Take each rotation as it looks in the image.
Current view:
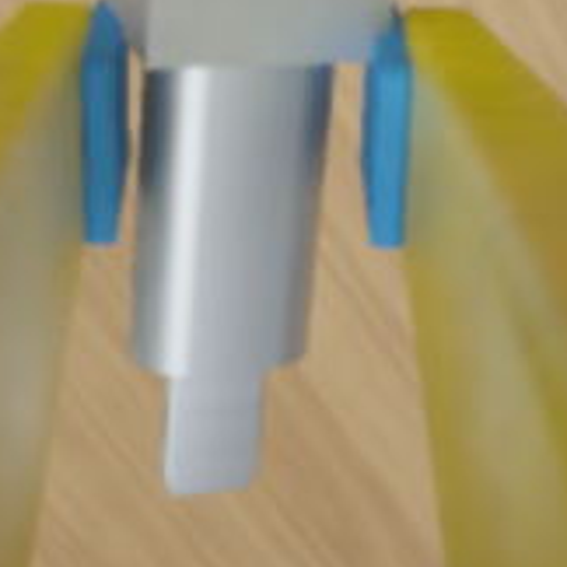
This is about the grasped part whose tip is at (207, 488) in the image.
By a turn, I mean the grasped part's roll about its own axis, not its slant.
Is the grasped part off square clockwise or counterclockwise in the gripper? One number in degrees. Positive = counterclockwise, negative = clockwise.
18
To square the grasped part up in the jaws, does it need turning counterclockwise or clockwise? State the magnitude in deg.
18 deg clockwise
